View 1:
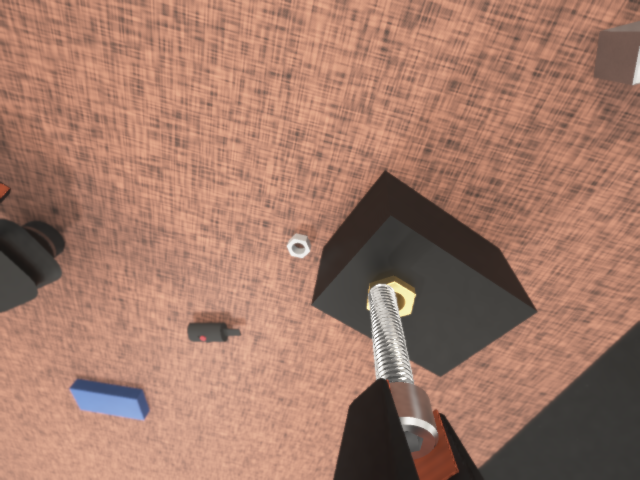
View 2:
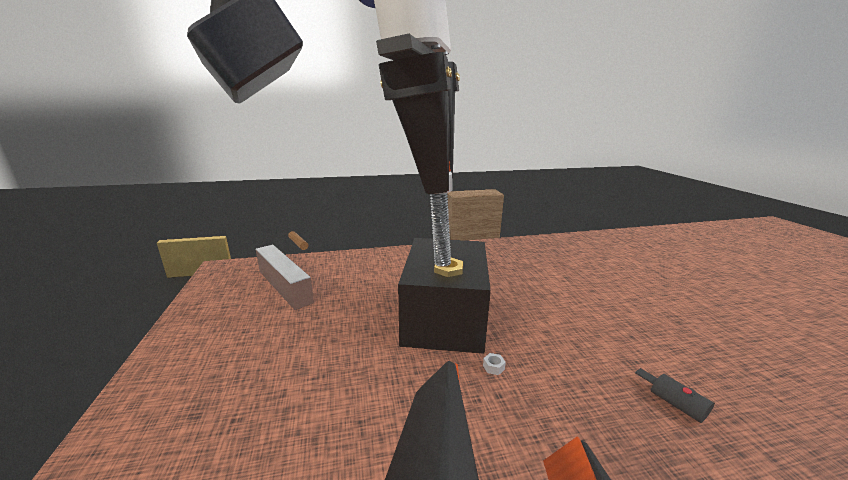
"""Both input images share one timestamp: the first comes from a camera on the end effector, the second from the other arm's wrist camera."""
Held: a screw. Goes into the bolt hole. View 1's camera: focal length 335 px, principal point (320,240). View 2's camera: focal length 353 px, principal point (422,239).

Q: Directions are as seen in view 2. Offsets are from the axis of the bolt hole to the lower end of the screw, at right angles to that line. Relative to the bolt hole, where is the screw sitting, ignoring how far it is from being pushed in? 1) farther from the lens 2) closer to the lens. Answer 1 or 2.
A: 2
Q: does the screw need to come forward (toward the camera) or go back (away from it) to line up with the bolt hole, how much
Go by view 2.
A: back, 8 mm
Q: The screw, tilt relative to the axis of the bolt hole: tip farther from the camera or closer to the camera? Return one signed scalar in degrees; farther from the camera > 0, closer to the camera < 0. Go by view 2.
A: -1
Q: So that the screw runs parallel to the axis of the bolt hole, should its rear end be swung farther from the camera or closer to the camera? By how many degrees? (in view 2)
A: 1 degree closer
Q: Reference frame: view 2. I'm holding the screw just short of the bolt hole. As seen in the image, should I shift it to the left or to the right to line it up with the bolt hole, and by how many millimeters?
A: To the right, 4 mm
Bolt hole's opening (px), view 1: (390,302)
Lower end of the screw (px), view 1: (381,294)
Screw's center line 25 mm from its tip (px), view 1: (387,334)
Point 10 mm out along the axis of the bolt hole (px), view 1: (392,317)
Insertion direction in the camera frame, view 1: [0.12, -0.53, 0.84]
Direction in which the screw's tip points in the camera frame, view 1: [0.07, -0.47, 0.88]
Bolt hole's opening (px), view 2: (448,263)
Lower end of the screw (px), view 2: (442,263)
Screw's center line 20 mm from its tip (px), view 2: (441,237)
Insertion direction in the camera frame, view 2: [-0.01, 0.92, 0.38]
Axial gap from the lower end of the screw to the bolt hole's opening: 4 mm
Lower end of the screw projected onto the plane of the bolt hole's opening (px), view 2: (442,268)
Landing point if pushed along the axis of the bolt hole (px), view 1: (381,288)
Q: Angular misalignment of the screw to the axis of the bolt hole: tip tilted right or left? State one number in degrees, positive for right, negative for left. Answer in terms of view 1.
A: -4
